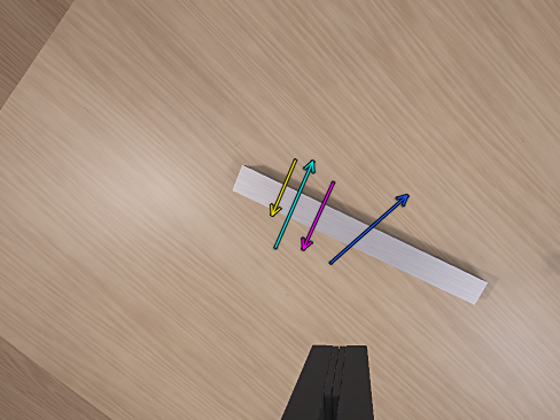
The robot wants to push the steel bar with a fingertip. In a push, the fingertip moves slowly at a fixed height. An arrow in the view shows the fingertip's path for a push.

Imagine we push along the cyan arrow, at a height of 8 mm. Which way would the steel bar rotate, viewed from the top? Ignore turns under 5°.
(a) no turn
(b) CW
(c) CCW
b
